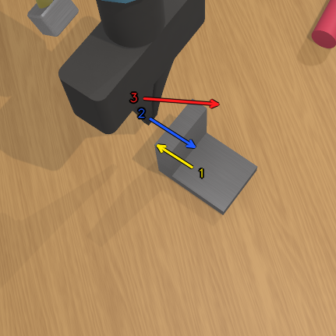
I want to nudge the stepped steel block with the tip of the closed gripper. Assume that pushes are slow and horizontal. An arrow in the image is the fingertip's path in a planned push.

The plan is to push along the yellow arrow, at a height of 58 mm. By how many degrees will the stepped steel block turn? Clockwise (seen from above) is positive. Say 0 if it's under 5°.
25
